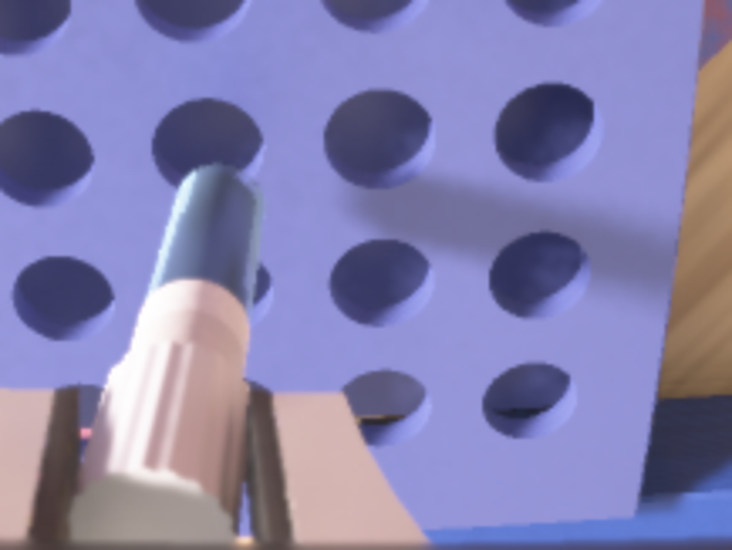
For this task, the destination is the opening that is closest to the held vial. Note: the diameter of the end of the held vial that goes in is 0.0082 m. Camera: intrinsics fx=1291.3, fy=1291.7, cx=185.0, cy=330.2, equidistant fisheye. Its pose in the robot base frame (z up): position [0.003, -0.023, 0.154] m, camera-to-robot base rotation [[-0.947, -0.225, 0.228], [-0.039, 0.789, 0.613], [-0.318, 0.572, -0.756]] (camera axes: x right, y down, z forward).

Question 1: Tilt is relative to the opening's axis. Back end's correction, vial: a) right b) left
a
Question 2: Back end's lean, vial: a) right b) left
b
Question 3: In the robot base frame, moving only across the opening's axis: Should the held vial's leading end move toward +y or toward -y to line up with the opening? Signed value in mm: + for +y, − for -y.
-1
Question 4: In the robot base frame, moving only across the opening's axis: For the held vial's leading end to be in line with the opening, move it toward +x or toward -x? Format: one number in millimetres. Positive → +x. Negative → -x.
2
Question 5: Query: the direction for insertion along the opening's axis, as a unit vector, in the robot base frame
[0.27, 0.04, -0.96]
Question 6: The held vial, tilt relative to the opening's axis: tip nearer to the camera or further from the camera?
Further
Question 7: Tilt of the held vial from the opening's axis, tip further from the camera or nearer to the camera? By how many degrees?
7° further
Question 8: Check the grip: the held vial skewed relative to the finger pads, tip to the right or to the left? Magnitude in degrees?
7° right
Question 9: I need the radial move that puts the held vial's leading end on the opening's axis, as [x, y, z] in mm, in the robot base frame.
[1.5, -1.4, 0.4]
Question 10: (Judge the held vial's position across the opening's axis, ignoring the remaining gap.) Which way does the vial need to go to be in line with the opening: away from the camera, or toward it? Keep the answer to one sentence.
It needs to go toward the camera.
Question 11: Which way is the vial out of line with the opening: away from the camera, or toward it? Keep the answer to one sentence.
It is out of line away from the camera.
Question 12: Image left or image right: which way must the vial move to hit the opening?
Image left
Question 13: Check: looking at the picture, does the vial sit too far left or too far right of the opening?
Too far right
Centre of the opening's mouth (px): (207, 149)
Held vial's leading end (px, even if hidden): (221, 201)
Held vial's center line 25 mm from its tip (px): (194, 329)
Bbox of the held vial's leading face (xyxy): [182, 164, 260, 237]
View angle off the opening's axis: 28°
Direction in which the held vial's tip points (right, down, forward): [0.11, -0.47, 0.87]
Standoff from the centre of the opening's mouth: 8 mm
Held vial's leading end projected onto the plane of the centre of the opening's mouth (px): (223, 163)
